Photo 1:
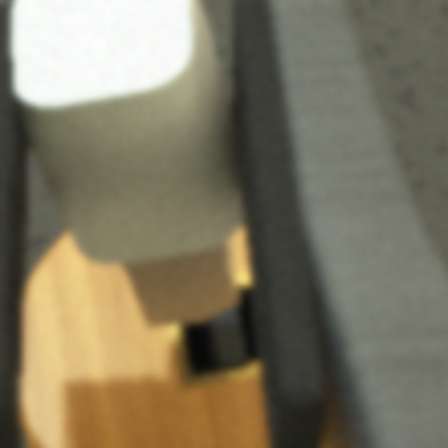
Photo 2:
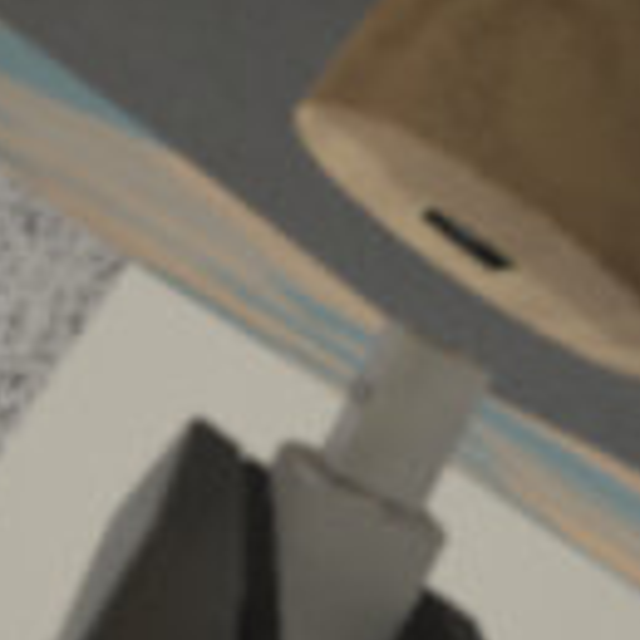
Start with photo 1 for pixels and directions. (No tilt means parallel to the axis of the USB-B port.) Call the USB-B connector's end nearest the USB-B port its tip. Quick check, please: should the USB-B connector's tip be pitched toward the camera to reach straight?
No
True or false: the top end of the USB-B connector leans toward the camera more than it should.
False
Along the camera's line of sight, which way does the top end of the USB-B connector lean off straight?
Away from the camera
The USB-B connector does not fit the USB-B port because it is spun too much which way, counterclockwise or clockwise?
clockwise
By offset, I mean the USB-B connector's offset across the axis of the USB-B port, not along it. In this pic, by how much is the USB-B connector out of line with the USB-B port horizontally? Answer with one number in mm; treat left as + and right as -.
+2.6 mm
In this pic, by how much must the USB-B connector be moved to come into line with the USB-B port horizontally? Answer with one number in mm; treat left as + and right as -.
-2.6 mm
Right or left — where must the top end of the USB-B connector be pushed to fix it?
It must be pushed to the right.
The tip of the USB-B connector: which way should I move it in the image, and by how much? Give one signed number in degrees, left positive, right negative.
10°
